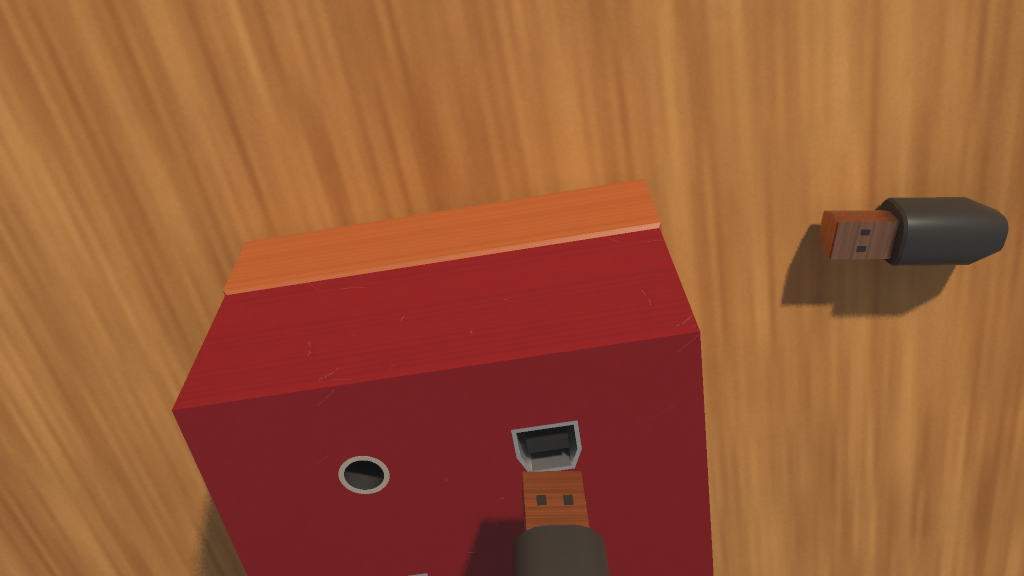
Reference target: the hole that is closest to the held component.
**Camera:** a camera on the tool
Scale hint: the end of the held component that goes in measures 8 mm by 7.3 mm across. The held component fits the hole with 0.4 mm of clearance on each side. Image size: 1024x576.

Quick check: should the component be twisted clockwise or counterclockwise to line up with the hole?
counterclockwise
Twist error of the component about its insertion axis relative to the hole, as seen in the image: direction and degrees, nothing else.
clockwise 10°
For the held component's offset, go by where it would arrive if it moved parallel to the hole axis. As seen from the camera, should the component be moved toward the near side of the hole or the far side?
far
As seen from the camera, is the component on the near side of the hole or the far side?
near
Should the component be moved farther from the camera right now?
Yes
